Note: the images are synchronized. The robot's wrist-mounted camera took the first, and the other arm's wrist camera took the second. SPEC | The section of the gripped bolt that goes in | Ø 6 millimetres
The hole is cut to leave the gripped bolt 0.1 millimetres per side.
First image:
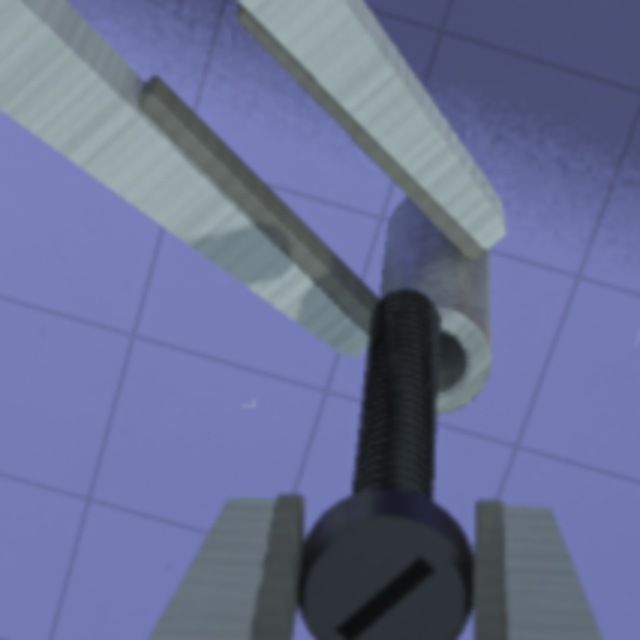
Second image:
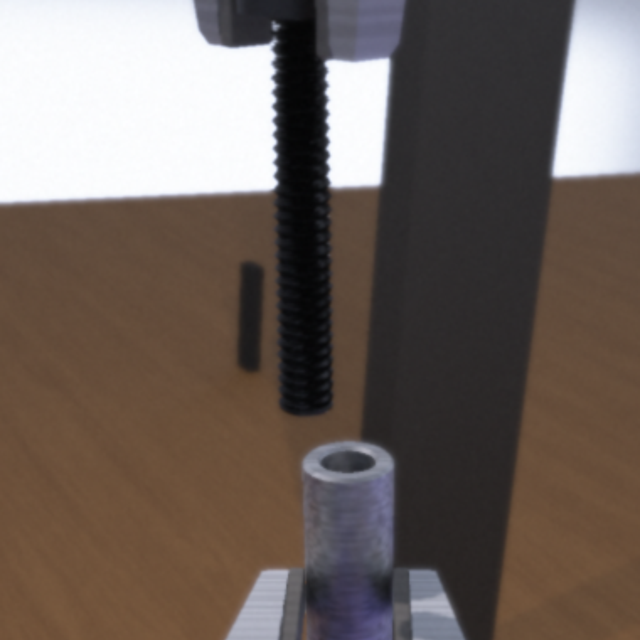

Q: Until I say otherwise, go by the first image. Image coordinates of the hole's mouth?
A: (432, 363)
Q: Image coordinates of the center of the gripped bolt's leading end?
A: (405, 319)
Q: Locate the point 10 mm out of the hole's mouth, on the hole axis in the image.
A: (429, 413)
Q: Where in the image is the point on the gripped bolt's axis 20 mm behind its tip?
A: (397, 428)
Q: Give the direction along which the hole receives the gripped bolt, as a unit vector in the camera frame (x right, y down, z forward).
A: [0.00, -0.34, 0.94]
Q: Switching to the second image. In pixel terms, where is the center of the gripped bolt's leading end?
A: (306, 406)
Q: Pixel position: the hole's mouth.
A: (348, 459)
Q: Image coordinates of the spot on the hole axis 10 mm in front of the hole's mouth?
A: (347, 378)
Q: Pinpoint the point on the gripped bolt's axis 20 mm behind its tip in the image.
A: (302, 221)
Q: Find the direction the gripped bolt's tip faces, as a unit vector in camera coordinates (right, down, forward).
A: [-0.01, 0.92, 0.38]
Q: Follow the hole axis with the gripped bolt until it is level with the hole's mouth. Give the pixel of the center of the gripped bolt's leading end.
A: (308, 489)
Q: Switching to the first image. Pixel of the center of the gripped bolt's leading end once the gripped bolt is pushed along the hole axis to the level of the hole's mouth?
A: (409, 274)
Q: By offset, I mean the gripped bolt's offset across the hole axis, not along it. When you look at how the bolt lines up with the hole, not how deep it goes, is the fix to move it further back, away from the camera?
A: Yes
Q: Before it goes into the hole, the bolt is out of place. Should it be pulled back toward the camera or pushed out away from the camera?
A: Pushed out
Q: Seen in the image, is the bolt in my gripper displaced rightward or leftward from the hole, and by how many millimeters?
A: Leftward, 2.5 mm
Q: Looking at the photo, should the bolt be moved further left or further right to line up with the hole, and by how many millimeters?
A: Further right, 2.5 mm
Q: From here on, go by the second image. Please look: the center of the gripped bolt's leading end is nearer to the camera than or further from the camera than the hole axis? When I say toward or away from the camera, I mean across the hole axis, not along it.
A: Nearer
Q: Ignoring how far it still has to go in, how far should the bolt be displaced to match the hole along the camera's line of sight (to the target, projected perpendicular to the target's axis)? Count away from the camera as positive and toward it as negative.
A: +7.5 mm
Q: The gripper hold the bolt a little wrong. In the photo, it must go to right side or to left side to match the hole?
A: Right side
